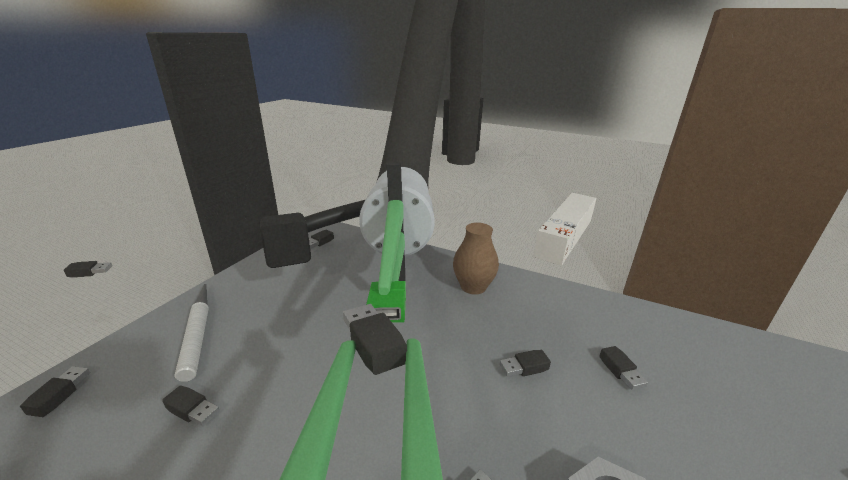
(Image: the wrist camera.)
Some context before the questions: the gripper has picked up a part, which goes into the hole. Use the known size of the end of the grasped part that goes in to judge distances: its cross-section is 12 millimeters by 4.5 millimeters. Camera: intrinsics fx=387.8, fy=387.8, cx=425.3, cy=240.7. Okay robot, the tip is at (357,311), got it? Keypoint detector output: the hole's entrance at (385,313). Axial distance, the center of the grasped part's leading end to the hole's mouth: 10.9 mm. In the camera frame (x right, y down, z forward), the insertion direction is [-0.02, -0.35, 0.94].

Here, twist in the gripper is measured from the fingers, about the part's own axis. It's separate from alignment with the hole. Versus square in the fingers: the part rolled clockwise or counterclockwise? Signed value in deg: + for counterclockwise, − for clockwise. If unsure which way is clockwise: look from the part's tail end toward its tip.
-1

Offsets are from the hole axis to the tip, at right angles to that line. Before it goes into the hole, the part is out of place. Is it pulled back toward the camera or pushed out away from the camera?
Pulled back

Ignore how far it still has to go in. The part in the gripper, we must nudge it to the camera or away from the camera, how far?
Away from the camera, 5.2 mm.

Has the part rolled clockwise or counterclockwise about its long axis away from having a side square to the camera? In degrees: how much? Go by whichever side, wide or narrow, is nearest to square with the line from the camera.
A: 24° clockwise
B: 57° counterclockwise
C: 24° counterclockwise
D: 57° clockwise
A

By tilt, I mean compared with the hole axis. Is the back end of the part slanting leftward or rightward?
It slants rightward.

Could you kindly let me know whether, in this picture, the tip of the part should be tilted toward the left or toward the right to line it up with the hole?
The tip should be tilted toward the right.

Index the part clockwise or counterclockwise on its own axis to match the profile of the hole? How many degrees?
0°
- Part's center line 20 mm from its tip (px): (375,338)
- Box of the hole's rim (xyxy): [371, 308, 399, 318]
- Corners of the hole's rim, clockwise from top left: (371,309), (399,308), (399,318), (371,318)
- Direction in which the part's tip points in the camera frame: [-0.48, -0.33, 0.81]
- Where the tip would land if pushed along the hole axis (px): (361,298)
